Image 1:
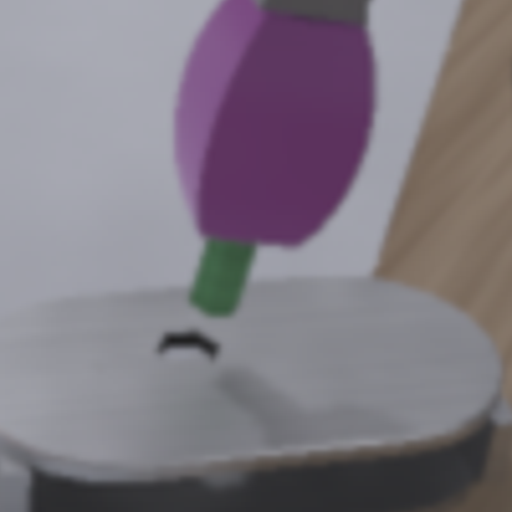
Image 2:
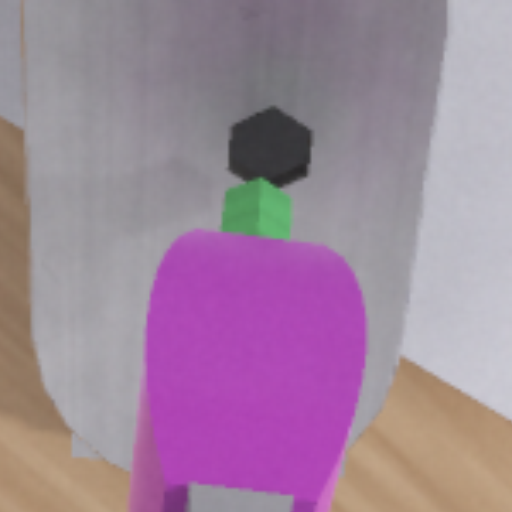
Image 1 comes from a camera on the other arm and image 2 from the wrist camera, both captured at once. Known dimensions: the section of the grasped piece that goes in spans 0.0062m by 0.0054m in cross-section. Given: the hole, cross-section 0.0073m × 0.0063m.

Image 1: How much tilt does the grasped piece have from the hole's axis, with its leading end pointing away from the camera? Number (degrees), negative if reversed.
-3

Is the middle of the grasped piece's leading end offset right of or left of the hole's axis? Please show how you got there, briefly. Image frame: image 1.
Leading end at (212, 305), hole at (188, 348)
Gap along the axis ≈ 6.2 mm
Pushed straight in, it lands at (207, 349)
Its miss has a component of 19.4 px right
Scale that way ≈ 8.51 px/mm
Offset = 19.4 / 8.51 = 2.3 mm
So: right

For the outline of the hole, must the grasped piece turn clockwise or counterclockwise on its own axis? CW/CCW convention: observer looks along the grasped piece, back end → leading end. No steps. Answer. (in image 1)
counterclockwise
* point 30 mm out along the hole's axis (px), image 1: (213, 116)
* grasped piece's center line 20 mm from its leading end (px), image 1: (261, 149)
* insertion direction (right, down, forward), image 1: [-0.03, 0.77, 0.64]
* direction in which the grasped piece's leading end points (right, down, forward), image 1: [-0.20, 0.78, 0.60]
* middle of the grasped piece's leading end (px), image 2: (256, 208)
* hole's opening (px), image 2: (269, 151)
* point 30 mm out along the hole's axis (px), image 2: (256, 338)
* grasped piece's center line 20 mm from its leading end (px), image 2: (243, 375)
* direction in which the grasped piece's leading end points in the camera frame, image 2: [0.09, -0.76, 0.64]
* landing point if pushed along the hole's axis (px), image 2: (259, 174)

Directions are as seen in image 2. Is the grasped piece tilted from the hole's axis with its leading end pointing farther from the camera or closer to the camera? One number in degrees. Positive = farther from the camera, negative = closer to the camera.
-10

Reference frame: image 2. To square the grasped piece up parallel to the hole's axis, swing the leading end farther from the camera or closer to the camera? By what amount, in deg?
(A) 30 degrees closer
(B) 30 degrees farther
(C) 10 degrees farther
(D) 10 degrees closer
C
